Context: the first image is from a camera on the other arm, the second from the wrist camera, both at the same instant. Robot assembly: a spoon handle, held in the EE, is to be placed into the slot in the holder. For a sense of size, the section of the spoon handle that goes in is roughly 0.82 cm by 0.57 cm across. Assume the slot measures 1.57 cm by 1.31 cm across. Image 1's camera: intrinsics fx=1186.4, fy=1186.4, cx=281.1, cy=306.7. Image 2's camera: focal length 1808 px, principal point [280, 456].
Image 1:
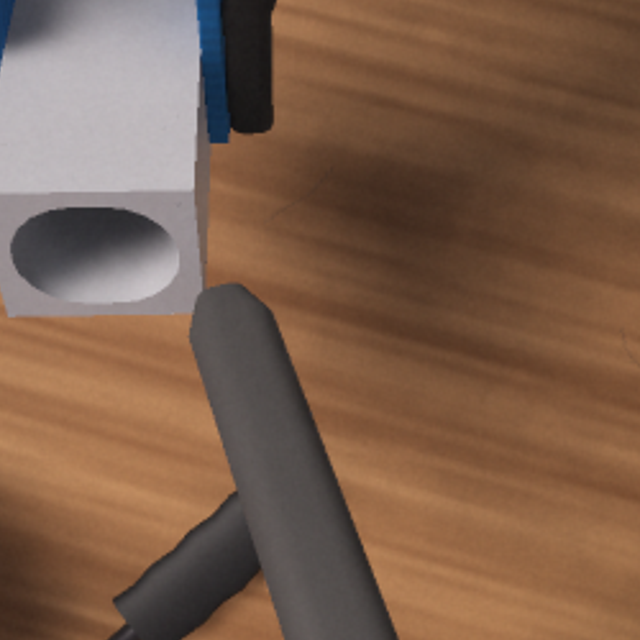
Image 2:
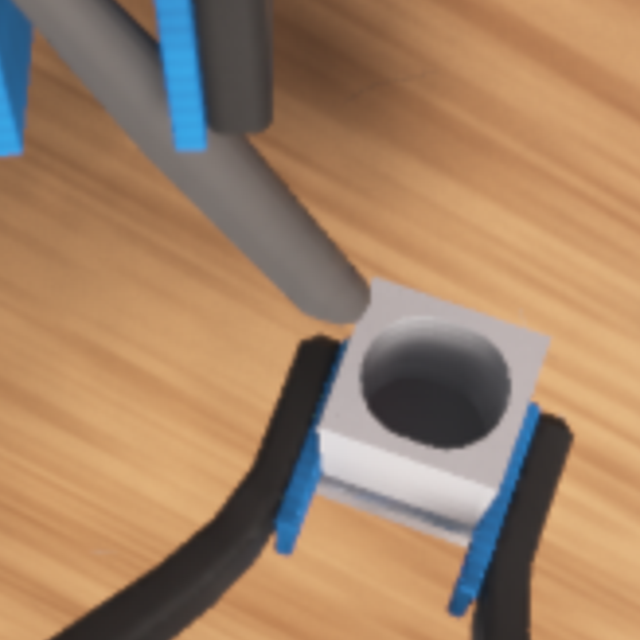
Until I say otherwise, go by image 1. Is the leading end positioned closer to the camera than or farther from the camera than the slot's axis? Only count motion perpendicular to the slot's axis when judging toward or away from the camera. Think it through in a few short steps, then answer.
Leading end at [220, 297], slot at [95, 257]
Gap along the axis ≈ 1.7 mm
Pushed straight in, it lands at [221, 283]
Its miss has a component of 17.4 px farther from the camera
Scale that way ≈ 7.05 px/mm
Offset = 17.4 / 7.05 = 2.5 mm
So: farther
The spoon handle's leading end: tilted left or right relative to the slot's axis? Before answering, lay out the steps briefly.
Leading end at [220, 297]
30 mm back along its center line: [316, 568]
If it were straight, that would be at [213, 585]
The difference has a component of 100.2 px right
At about 12.61 px/mm, that's 100.2 / 12.61 = 7.9 mm
Its back end leans asin(7.9 / 30) = 15° that way, so its leading end points left
So: left
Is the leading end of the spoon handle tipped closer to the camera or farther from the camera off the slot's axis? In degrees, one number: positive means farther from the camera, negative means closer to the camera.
3
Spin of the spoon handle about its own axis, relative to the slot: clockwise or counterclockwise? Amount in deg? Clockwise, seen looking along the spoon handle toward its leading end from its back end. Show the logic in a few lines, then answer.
Across its leading end, its midline runs from [195, 302] to [246, 291]
Matched to the slot, that would run from [195, 302] to [245, 291]
So it's rolled about 1° clockwise
So: 1° clockwise
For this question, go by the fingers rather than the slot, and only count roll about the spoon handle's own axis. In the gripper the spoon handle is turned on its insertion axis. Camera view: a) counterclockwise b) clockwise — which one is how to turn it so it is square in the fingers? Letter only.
a
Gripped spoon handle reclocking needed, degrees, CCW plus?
+22°
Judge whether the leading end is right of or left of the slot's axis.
right
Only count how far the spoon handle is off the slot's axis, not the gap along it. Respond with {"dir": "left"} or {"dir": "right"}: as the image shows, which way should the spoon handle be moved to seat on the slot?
{"dir": "left"}
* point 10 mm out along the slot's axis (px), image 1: [85, 340]
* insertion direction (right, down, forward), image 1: [-0.01, -0.76, 0.65]
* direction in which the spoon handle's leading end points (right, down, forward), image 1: [-0.28, -0.72, 0.63]
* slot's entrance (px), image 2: [435, 382]
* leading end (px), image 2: [342, 306]
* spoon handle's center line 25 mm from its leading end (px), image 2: [269, 226]
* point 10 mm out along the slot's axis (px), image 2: [440, 363]
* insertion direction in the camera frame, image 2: [0.04, 0.14, 0.99]
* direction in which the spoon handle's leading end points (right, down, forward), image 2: [0.29, 0.21, 0.93]
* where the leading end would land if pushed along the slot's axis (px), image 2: [342, 309]
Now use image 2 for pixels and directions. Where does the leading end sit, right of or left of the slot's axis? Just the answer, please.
left
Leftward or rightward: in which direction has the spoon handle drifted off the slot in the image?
Leftward
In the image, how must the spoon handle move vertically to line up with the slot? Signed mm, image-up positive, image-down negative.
-7.7 mm
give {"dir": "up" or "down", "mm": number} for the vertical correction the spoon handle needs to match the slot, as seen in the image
{"dir": "down", "mm": 7.7}
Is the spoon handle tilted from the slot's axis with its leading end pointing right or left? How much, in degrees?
15° right
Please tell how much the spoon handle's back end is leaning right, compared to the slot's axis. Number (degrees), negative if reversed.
-15
